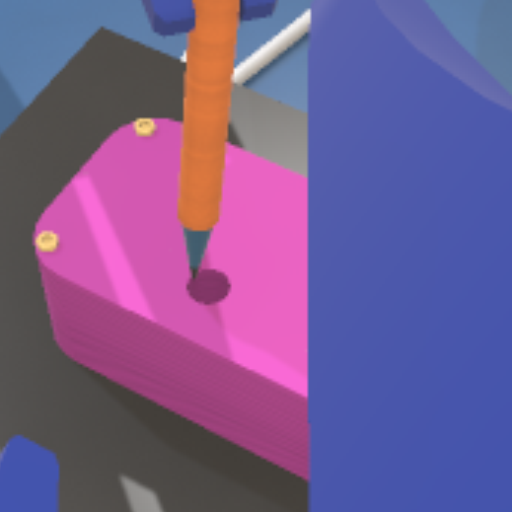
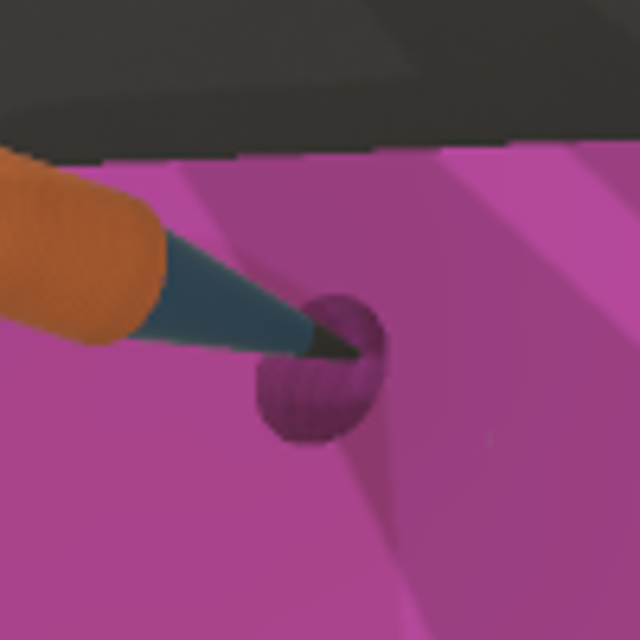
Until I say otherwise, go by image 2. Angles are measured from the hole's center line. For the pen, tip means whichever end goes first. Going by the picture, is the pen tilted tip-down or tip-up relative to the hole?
tip-up

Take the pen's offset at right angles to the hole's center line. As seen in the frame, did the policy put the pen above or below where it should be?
Above

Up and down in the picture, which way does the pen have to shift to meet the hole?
Down

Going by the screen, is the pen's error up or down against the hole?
The error is up on the screen.

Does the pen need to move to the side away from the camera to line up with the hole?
Yes

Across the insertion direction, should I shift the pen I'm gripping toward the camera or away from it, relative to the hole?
I should shift it away from the camera.

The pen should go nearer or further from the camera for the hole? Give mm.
Further, 3 mm.
